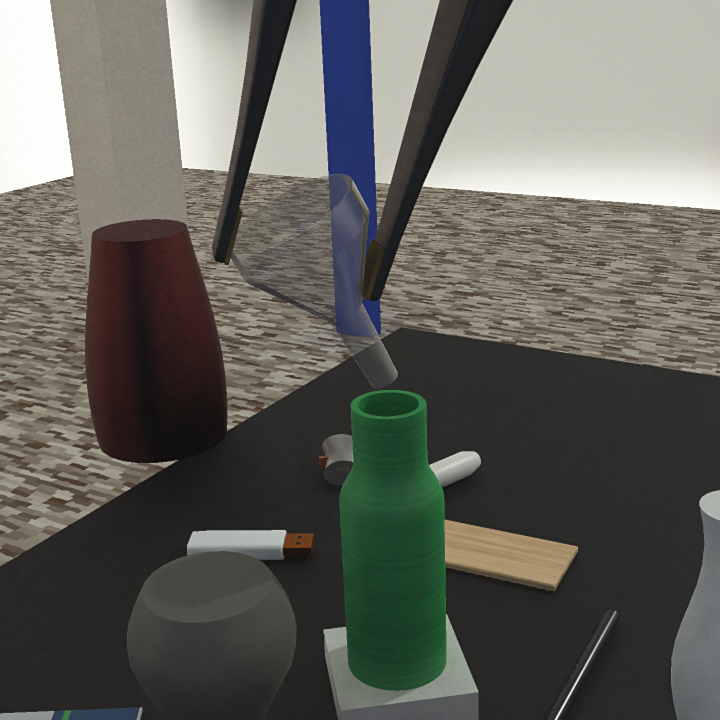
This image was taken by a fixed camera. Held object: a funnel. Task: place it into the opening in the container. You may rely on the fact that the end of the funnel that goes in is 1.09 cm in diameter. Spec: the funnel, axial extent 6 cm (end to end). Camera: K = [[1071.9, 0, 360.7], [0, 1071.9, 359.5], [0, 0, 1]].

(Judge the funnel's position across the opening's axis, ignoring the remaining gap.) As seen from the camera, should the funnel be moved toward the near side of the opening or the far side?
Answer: far
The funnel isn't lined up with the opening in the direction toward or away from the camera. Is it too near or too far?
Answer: Too near
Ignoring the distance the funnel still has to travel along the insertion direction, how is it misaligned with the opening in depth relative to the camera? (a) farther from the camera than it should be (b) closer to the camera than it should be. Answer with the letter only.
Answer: b
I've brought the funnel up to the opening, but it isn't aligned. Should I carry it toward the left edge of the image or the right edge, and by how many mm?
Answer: The right edge, 0.8 mm
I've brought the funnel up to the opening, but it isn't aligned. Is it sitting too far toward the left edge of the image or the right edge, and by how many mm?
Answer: The left edge, 0.8 mm
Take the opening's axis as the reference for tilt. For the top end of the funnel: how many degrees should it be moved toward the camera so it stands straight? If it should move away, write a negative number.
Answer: -9°
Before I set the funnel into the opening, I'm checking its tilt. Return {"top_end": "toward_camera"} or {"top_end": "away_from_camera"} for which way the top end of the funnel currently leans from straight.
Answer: {"top_end": "toward_camera"}
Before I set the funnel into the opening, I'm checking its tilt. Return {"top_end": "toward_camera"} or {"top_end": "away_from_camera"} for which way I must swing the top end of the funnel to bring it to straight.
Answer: {"top_end": "away_from_camera"}
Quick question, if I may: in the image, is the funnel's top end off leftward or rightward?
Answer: It is off 25° leftward.
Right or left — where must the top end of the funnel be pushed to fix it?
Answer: It must be pushed to the right.
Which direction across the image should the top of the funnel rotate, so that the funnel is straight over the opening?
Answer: Right
